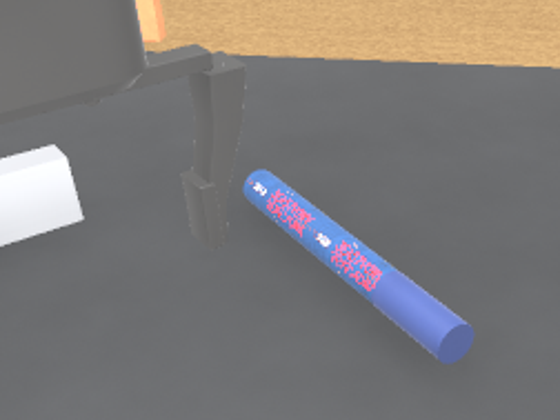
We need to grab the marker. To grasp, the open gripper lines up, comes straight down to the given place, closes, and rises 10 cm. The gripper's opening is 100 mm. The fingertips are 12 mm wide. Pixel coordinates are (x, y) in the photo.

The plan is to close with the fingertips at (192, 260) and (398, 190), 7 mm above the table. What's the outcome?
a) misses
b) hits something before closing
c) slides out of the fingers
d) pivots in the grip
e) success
e
